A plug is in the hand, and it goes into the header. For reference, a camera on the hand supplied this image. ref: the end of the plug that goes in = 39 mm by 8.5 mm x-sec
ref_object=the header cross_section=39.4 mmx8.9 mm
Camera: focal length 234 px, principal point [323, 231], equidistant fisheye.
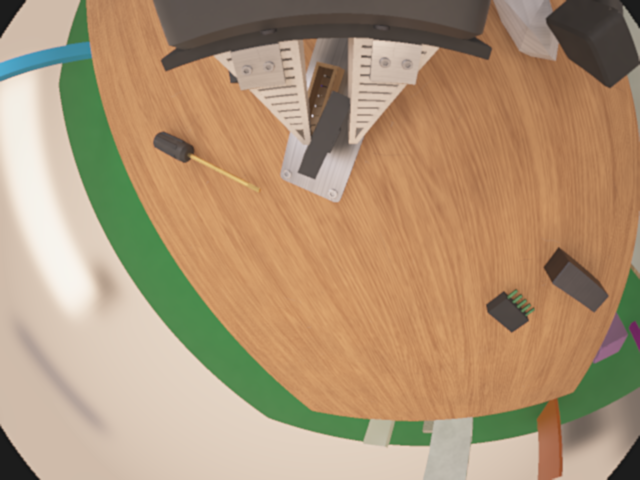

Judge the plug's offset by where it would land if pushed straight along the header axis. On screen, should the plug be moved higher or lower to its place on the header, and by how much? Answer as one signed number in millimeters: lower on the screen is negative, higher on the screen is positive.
+14.4 mm

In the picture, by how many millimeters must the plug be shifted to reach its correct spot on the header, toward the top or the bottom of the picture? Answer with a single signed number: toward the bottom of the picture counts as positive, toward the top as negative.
-14.4 mm

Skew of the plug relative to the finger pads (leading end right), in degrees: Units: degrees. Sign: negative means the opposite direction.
0

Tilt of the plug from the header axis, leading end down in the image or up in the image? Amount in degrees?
up, 8°

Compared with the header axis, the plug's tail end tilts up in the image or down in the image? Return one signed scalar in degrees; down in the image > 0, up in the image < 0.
8

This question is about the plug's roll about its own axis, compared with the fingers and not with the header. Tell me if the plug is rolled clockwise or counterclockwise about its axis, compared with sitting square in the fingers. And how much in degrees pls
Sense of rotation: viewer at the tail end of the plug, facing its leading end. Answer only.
clockwise, 26°

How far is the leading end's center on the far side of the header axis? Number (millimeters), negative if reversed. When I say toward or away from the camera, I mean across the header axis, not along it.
-5.5

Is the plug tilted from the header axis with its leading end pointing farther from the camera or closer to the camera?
farther

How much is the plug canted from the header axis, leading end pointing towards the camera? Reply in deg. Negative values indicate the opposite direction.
-19

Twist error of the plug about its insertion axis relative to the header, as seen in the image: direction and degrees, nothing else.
clockwise 7°

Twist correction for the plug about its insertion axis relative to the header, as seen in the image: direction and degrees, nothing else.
counterclockwise 7°
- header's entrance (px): [315, 100]
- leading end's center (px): [324, 126]
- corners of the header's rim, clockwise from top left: [318, 65], [334, 69], [313, 136], [299, 131]
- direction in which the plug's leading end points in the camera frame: [0.02, -0.60, 0.80]
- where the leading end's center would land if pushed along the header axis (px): [326, 126]
